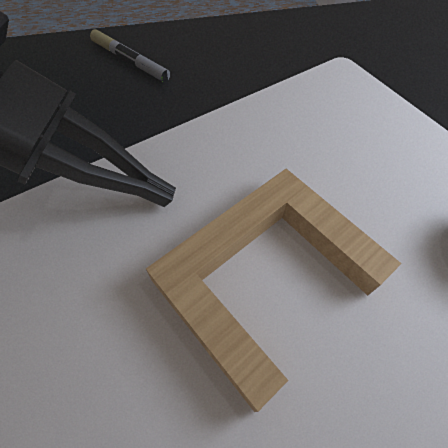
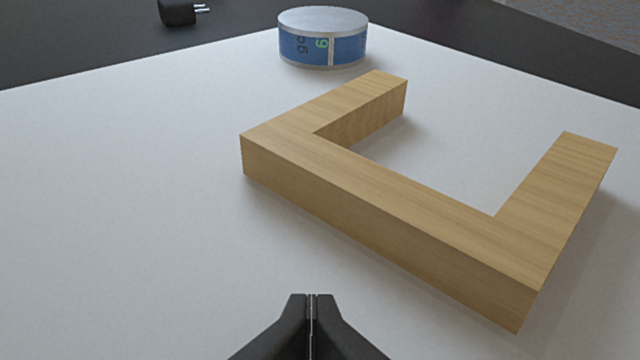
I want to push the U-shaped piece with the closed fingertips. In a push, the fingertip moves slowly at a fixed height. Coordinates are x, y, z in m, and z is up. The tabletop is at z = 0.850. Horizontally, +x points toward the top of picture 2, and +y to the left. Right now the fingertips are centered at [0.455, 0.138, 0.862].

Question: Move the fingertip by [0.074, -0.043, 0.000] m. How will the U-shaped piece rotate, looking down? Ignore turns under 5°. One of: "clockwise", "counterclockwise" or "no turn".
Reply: no turn
